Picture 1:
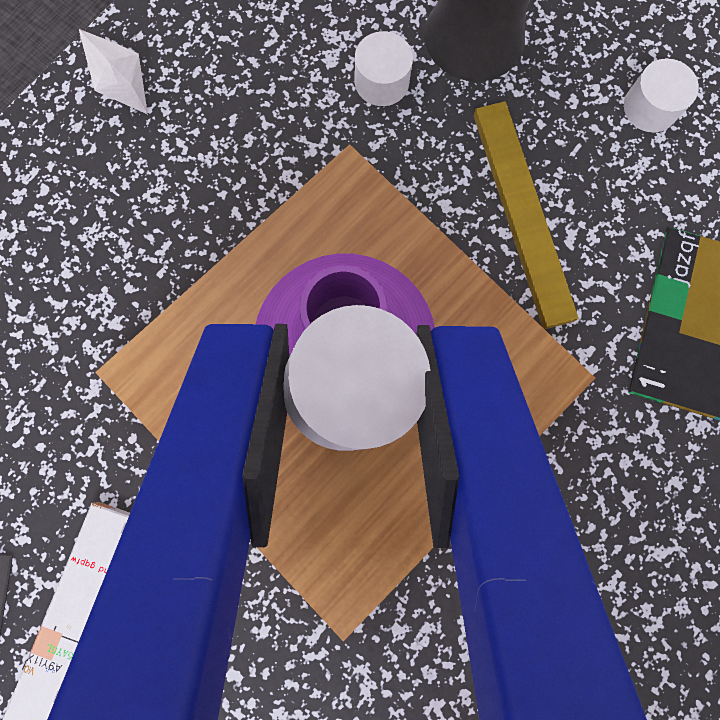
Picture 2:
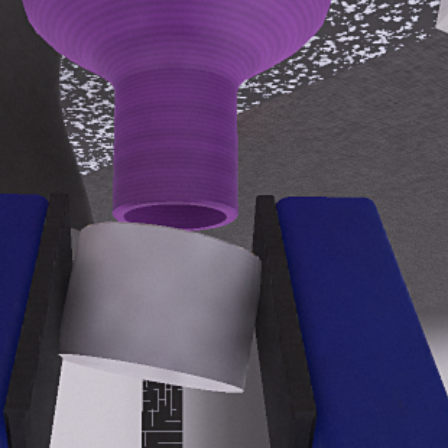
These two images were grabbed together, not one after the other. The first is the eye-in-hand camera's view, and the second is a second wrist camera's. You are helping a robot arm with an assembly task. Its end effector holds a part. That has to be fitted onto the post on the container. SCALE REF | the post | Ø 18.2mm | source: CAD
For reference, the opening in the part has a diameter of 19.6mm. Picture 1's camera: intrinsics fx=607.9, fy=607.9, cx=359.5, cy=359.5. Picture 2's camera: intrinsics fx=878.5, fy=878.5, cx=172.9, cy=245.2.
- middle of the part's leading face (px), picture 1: (345, 387)
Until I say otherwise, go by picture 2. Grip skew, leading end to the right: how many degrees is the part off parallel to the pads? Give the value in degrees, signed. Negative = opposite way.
10
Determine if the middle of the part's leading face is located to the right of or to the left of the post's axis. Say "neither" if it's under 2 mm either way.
neither
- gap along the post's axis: 8 mm
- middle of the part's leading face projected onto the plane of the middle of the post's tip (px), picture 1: (345, 392)
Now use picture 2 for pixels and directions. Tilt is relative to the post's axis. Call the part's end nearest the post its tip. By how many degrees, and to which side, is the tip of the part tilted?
10° to the right
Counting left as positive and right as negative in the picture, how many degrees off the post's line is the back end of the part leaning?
10°
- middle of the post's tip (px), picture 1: (343, 307)
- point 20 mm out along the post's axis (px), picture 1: (341, 276)
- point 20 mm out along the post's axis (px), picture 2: (174, 356)
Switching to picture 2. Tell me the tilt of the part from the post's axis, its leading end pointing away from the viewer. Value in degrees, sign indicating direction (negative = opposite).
1
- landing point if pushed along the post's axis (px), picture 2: (172, 183)
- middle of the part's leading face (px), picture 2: (172, 249)
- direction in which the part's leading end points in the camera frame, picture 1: [-0.19, 0.16, 0.97]
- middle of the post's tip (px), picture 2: (175, 217)
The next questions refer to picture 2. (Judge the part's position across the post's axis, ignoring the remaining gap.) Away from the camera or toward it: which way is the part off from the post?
toward
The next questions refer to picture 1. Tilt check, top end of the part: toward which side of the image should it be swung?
Left
